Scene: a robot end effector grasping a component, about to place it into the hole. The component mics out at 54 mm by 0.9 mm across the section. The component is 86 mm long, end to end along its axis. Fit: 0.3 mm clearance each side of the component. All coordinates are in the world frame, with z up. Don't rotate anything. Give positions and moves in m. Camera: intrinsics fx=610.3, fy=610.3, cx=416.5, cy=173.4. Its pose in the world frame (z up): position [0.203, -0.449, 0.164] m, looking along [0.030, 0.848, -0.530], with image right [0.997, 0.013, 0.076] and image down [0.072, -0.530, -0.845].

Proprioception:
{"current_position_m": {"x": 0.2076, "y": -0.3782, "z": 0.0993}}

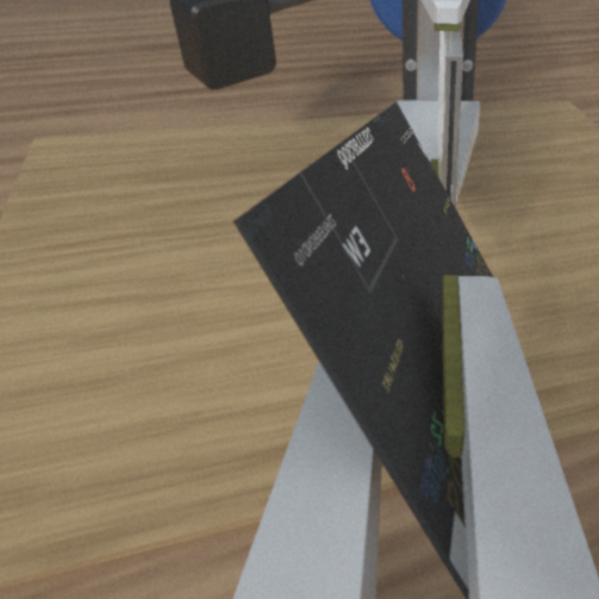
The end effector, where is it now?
{"x": 0.2076, "y": -0.3782, "z": 0.0993}
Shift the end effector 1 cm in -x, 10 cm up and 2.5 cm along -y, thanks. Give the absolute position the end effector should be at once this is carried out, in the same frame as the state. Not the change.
{"x": 0.1976, "y": -0.4032, "z": 0.1993}
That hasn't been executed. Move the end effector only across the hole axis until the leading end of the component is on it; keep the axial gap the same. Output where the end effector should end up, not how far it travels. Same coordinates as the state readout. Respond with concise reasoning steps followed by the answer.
Now at {"x": 0.2076, "y": -0.3782, "z": 0.0993}
Move by {"x": 0.0012, "y": 0.0002, "z": -0.0037}
x: 0.2076 + 0.0012 = 0.2088
y: -0.3782 + 0.0002 = -0.3780
z: 0.0993 - 0.0037 = 0.0956
Final answer: {"x": 0.2088, "y": -0.3780, "z": 0.0956}
